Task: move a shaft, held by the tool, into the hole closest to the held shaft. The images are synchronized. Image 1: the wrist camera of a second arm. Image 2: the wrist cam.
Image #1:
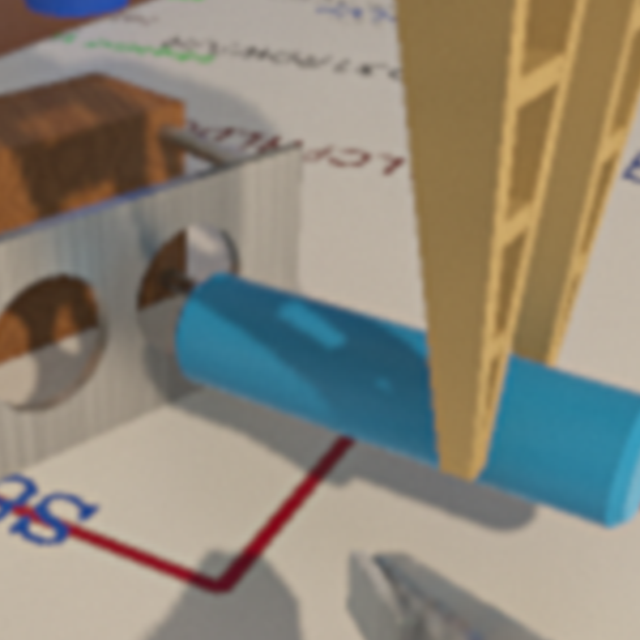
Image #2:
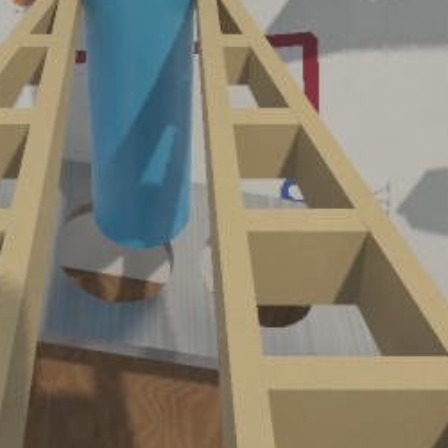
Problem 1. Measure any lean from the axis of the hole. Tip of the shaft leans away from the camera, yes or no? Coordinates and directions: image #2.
Yes
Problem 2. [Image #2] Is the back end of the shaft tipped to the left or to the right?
left
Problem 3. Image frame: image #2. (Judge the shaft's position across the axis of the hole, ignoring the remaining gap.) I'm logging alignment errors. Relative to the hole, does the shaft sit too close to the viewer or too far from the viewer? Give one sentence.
It sits too far from the viewer.
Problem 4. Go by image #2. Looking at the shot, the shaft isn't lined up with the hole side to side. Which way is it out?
Right
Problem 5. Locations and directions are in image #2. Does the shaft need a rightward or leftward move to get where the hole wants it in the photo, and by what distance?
Leftward, 3.5 mm
